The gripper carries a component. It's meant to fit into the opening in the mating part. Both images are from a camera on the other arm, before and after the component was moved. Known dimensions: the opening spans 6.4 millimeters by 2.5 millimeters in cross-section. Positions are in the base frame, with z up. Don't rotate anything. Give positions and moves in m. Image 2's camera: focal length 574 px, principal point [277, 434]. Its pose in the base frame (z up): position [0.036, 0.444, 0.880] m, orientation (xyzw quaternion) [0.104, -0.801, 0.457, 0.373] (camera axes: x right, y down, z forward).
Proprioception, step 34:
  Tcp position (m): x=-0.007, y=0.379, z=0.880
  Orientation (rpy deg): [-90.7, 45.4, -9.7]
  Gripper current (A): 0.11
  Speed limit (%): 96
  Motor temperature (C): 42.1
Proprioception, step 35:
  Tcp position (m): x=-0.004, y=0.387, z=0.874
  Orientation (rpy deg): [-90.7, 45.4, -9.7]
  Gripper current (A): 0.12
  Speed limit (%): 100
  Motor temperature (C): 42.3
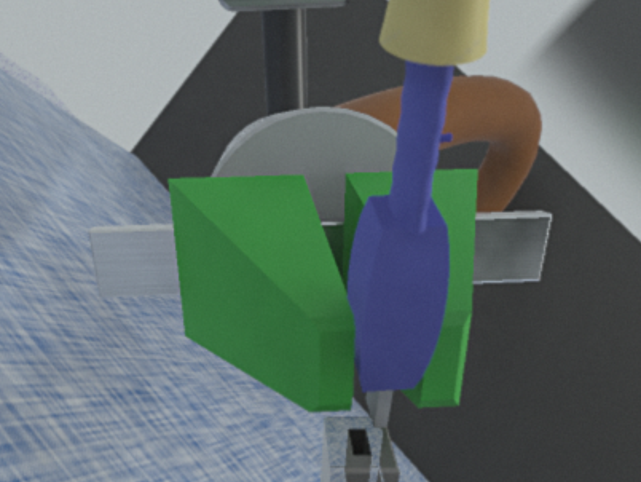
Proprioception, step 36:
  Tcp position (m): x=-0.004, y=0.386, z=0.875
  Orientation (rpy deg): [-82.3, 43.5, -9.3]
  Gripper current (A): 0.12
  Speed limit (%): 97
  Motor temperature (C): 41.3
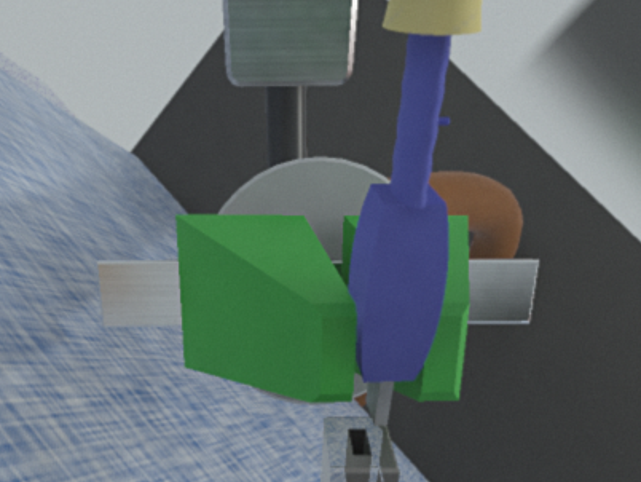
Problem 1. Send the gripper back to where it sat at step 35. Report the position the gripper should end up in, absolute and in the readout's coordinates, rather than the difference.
x=-0.004, y=0.387, z=0.874
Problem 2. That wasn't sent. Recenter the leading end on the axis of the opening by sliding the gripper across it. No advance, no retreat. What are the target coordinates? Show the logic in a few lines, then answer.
Now at x=-0.004, y=0.386, z=0.875
Move by x=0.002, y=0.002, z=-0.002
x: -0.004 + 0.002 = -0.002
y: 0.386 + 0.002 = 0.388
z: 0.875 - 0.002 = 0.873
Final answer: x=-0.002, y=0.388, z=0.873
